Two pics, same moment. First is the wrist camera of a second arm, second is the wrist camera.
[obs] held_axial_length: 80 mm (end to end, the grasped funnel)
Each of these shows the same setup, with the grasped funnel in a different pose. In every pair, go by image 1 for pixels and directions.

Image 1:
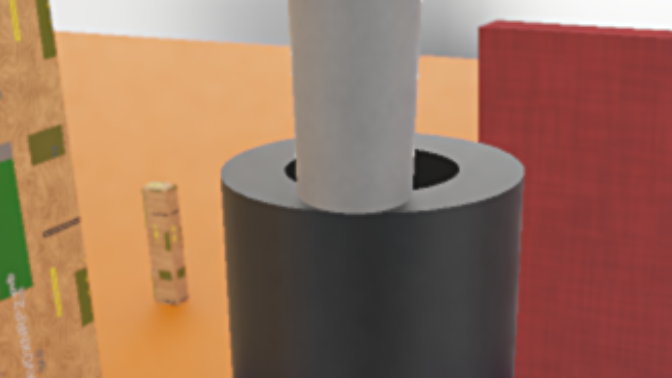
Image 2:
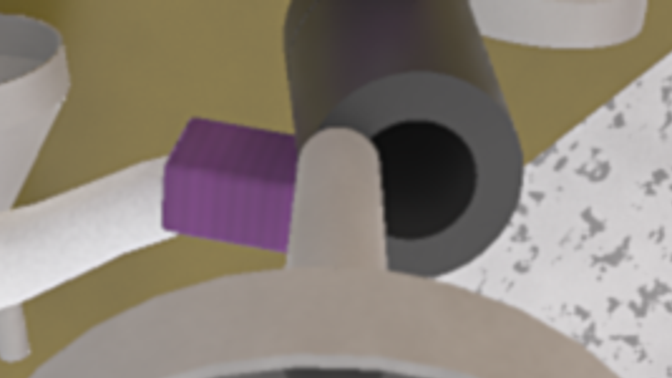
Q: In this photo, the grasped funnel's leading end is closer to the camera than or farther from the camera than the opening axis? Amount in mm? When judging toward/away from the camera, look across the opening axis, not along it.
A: Closer, 8 mm

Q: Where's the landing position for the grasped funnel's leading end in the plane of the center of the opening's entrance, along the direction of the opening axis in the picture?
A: (354, 198)

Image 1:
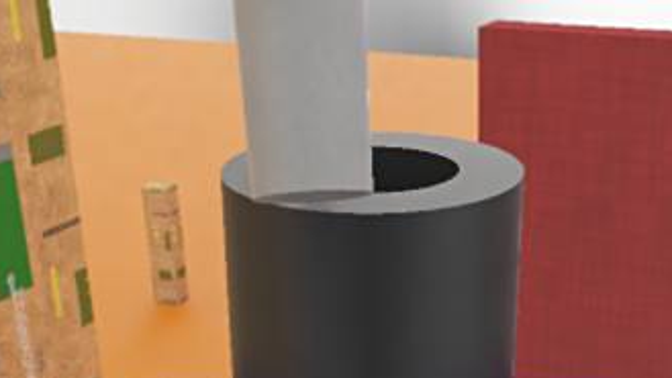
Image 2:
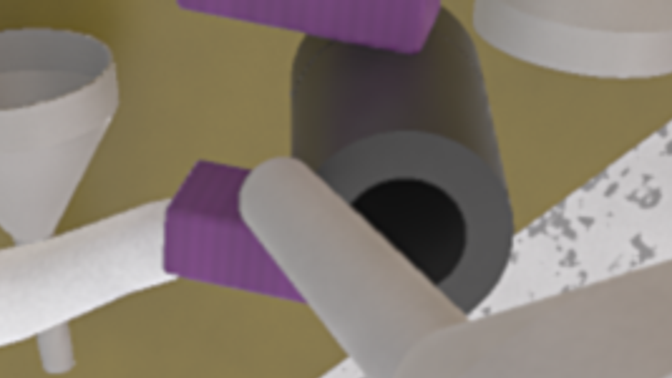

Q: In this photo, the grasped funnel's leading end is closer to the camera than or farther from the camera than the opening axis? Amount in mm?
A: Closer, 13 mm

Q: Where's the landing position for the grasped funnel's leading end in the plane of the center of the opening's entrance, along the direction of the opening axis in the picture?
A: (312, 221)

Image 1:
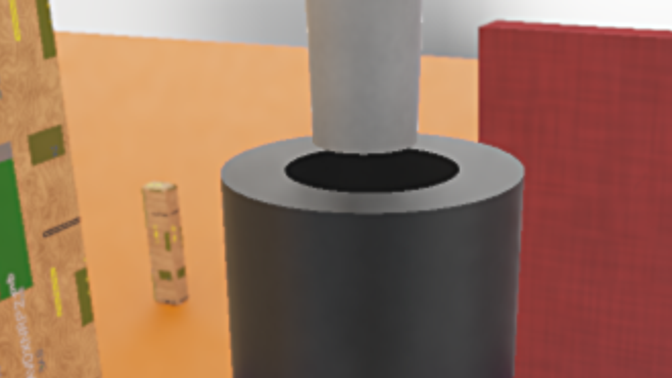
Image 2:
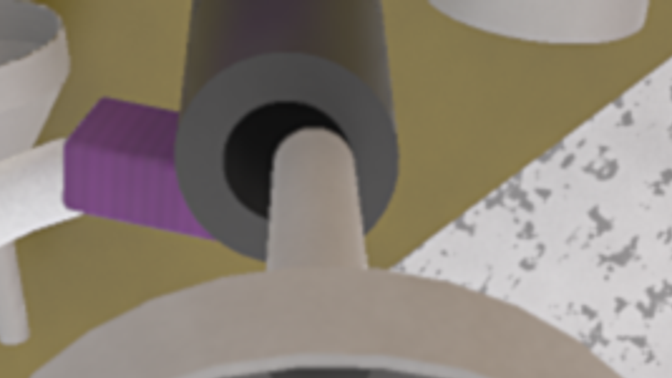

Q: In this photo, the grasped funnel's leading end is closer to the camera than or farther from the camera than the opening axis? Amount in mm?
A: Farther, 3 mm

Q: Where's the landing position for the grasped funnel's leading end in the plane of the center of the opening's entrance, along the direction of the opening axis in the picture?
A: (365, 159)

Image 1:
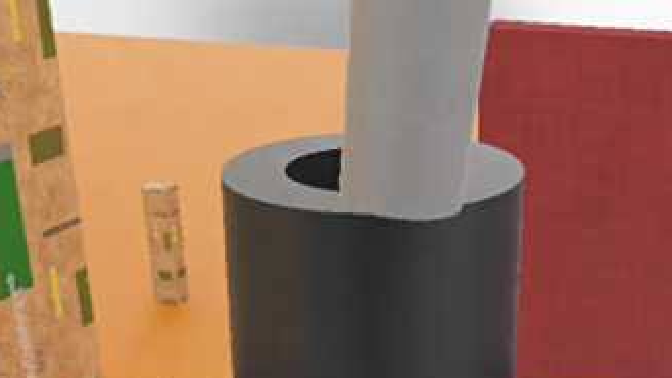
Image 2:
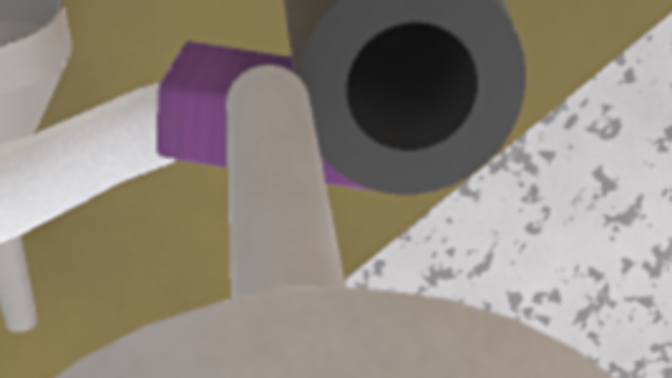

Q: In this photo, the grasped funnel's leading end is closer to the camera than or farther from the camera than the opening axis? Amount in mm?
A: Closer, 14 mm

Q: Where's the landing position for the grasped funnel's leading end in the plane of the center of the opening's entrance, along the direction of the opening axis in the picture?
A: (400, 225)

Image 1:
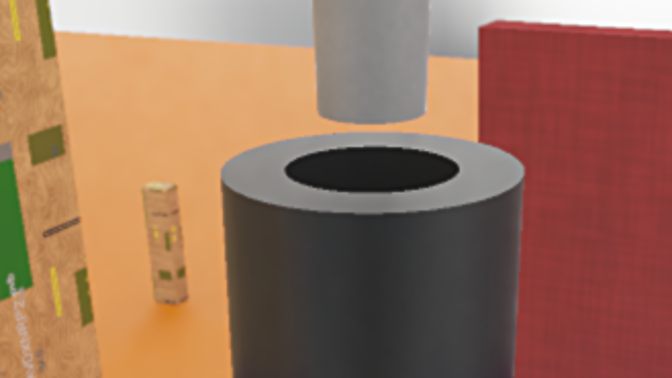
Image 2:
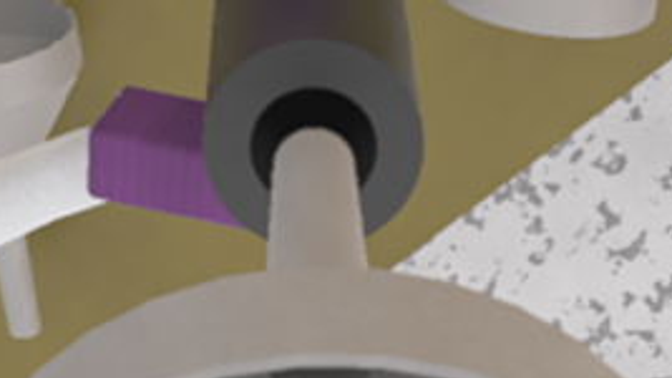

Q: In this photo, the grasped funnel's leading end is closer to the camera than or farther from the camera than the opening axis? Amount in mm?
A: 0 mm

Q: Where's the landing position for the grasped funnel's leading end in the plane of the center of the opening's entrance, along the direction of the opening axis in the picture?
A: (372, 168)

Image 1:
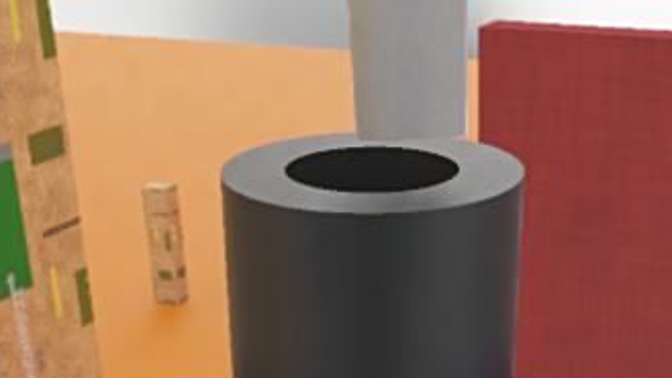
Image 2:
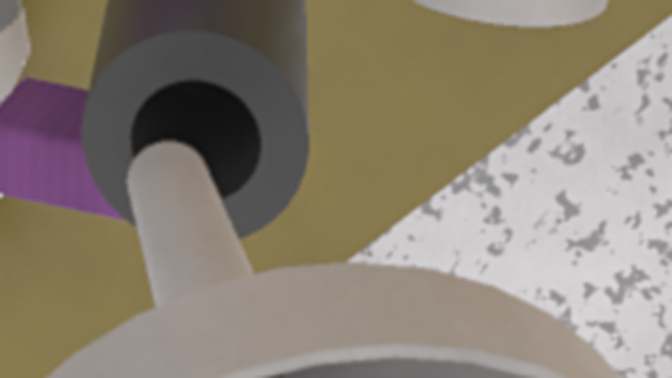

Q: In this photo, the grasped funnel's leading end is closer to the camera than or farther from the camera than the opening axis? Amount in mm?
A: Closer, 3 mm

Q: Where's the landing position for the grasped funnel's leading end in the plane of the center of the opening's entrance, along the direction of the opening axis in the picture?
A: (411, 177)
